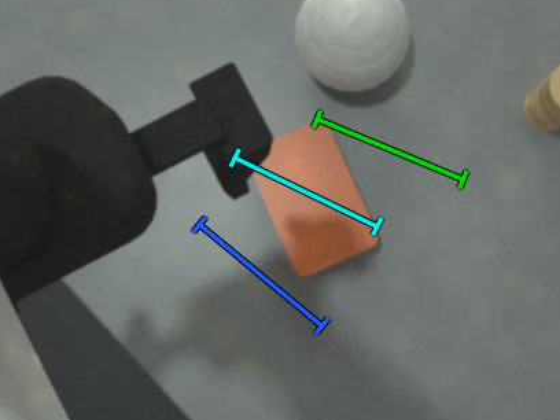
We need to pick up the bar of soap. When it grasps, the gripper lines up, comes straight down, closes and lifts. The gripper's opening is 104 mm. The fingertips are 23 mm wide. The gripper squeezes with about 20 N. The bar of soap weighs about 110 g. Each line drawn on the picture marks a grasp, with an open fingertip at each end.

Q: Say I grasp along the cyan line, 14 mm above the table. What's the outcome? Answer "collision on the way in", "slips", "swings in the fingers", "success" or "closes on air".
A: collision on the way in
